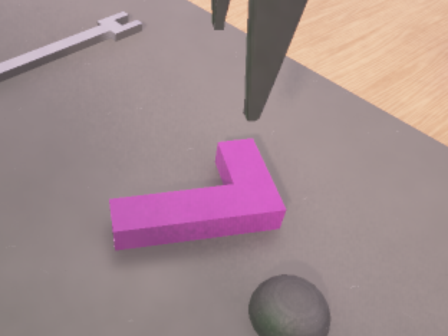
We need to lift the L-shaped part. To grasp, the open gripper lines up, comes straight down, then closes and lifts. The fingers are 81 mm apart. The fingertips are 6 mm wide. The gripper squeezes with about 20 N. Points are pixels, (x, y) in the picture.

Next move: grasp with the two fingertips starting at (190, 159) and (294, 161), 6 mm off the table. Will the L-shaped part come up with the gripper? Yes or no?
Yes
